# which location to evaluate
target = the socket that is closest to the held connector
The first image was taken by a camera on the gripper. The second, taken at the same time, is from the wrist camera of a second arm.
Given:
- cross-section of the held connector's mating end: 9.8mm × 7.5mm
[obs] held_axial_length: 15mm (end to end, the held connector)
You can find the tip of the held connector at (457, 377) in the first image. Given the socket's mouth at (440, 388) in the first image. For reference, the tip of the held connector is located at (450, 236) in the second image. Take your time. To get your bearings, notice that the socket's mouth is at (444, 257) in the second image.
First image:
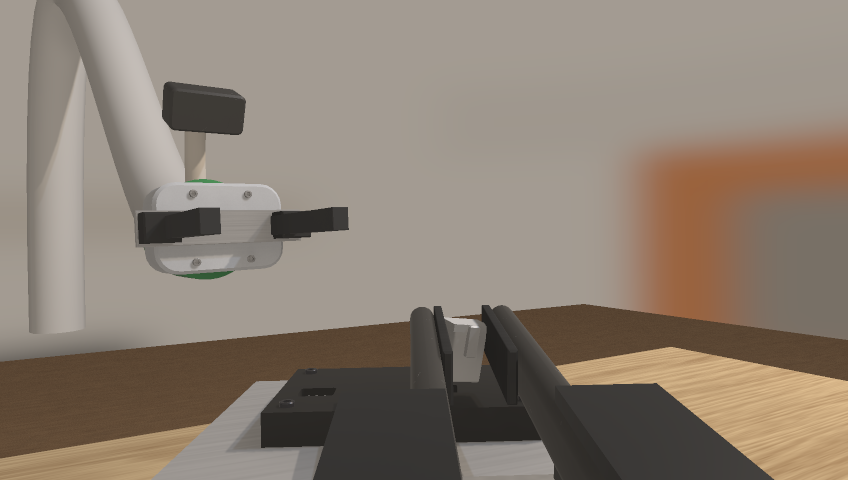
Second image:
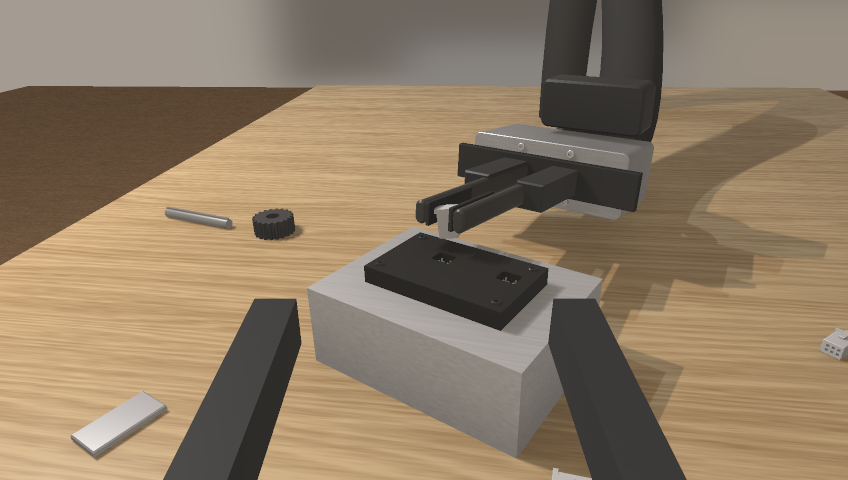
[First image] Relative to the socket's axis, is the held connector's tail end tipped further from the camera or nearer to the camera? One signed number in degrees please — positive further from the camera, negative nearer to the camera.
-2
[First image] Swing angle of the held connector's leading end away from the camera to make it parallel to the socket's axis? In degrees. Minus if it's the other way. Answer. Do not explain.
-2
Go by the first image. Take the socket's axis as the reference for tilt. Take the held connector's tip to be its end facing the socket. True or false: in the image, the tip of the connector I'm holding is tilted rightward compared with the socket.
False
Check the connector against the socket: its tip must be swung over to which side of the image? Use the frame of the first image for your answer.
Right
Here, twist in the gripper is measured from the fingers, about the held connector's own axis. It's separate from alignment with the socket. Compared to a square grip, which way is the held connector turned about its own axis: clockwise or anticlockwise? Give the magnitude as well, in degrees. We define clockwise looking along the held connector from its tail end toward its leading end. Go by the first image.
anticlockwise, 23°
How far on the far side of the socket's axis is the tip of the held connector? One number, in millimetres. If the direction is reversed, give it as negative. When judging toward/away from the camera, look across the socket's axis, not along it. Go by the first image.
-11.2
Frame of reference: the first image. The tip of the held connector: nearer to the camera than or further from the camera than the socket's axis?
nearer
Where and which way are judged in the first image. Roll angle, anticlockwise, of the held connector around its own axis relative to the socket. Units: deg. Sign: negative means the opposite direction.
23
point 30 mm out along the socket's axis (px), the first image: (438, 285)
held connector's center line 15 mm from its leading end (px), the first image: (466, 323)
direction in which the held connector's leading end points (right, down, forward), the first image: [-0.15, 0.99, 0.05]
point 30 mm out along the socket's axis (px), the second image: (443, 200)
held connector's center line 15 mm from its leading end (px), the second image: (446, 207)
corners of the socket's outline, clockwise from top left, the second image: (431, 258), (440, 252), (457, 257), (448, 263)
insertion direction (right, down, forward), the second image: [0.02, 0.90, 0.43]
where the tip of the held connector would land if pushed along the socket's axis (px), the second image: (450, 247)
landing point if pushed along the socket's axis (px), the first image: (457, 400)
